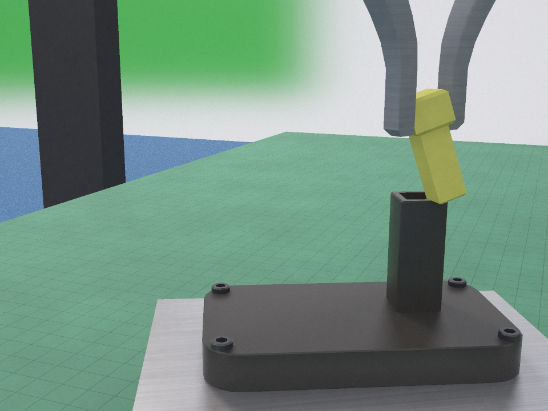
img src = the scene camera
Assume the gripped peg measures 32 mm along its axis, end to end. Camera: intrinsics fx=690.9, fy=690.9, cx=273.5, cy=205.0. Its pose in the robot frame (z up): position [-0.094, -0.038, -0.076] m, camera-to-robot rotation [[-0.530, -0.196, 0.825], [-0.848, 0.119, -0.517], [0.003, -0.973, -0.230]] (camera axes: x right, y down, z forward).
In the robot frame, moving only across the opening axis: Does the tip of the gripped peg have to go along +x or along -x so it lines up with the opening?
+x
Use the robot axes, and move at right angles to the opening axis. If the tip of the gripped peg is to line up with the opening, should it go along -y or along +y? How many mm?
0.3 mm -y
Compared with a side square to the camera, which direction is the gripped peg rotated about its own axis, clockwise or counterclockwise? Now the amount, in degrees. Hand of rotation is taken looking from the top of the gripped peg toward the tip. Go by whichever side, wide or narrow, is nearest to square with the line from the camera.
22° counterclockwise
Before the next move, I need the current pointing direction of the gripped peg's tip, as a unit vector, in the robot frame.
[-0.15, -0.28, -0.95]
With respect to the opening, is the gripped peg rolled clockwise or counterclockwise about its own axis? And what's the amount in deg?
8° counterclockwise
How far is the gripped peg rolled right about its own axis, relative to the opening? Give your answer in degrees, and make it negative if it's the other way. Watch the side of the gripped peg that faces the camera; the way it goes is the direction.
8
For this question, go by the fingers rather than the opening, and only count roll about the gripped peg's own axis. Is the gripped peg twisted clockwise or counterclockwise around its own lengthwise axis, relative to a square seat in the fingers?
clockwise
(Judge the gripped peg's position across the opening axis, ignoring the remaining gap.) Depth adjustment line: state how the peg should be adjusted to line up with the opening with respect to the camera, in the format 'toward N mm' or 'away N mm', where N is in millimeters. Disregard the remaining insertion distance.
away 8.7 mm
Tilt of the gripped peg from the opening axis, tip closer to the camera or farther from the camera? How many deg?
5° farther
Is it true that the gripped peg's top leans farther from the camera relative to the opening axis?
no
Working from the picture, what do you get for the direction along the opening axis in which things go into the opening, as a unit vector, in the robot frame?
[0.00, 0.00, -1.00]
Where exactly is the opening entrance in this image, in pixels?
x=418, y=195
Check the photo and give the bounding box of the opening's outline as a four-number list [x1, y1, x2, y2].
[398, 192, 439, 199]
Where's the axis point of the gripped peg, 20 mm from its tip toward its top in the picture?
x=428, y=133
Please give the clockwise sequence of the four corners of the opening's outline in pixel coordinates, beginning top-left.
x=398, y=192, x=429, y=192, x=439, y=199, x=406, y=199
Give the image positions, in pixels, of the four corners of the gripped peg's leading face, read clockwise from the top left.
x=429, y=200, x=452, y=191, x=464, y=195, x=441, y=204
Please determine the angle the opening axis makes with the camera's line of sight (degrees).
78
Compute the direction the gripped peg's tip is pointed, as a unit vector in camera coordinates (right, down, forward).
[0.32, 0.92, 0.23]
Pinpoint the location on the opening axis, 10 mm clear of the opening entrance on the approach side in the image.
x=420, y=163
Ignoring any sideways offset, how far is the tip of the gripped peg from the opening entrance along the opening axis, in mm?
1.7 mm
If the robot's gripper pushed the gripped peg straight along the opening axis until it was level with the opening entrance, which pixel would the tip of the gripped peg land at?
x=446, y=203
